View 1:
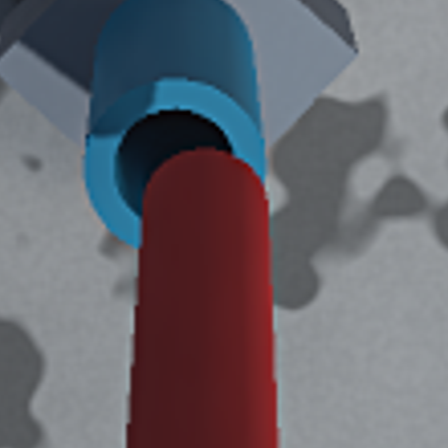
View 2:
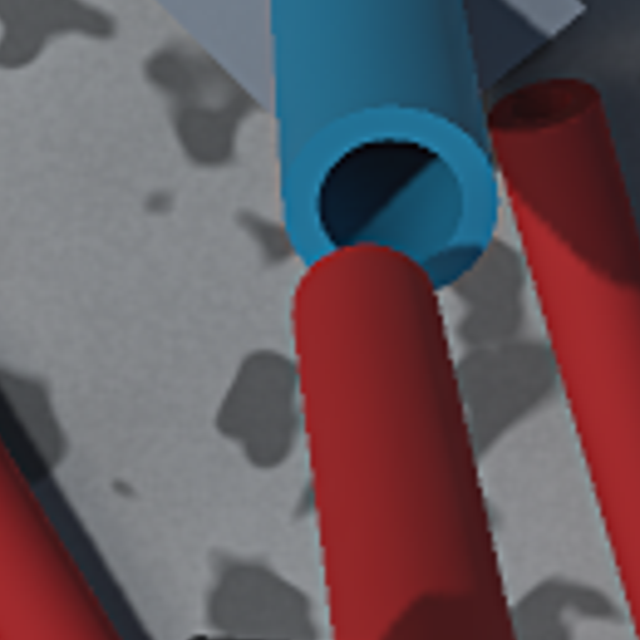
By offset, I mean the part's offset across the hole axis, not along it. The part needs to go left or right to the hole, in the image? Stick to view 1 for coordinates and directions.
Left
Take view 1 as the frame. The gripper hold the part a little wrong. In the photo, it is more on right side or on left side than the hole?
Right side
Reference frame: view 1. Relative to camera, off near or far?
Near
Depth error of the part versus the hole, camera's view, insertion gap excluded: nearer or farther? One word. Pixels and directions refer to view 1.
nearer
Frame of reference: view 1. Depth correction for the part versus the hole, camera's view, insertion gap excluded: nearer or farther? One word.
farther
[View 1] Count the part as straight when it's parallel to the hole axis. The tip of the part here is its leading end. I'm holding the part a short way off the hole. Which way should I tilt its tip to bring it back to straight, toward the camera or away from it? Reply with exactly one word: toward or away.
away
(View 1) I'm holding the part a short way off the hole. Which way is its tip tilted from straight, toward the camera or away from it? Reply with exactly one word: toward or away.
toward
